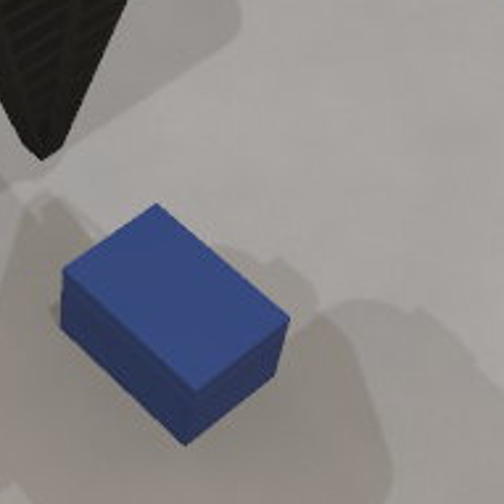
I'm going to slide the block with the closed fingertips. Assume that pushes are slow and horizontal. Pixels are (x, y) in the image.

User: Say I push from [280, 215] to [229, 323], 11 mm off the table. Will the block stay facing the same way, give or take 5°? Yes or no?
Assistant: No
